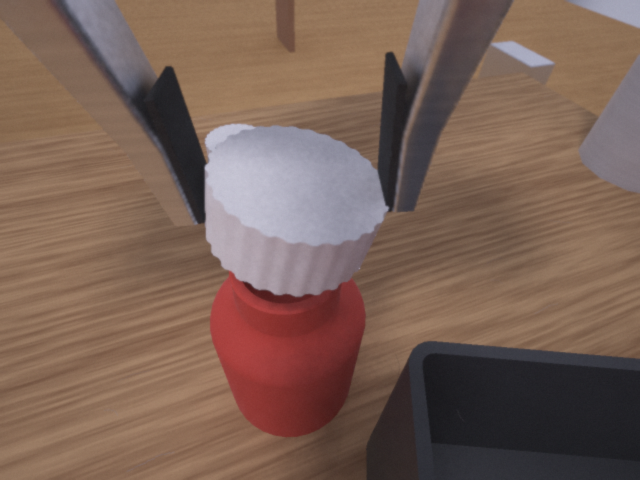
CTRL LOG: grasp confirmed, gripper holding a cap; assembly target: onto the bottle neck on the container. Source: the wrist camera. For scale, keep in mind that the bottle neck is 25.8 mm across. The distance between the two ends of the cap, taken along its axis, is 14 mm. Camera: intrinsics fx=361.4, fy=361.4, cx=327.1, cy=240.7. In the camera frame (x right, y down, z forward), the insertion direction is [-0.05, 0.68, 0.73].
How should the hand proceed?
Swing the cap's rear end 11° to the left, pivoting on its bottom. Move the cap 0.9 mm to the left. Then push it straight on.
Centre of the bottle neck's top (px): x=286, y=263
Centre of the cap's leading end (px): x=289, y=229
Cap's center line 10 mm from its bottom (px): x=298, y=191
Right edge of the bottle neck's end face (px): x=340, y=261
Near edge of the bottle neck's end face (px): x=288, y=310
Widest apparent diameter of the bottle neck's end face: 110 px
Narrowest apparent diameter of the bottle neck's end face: 85 px
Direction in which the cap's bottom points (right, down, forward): [-0.24, 0.66, 0.71]
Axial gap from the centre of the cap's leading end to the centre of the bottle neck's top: 11.2 mm
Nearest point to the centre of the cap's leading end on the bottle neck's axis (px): x=285, y=229
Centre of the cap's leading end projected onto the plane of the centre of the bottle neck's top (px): x=290, y=263
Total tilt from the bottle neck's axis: 11°
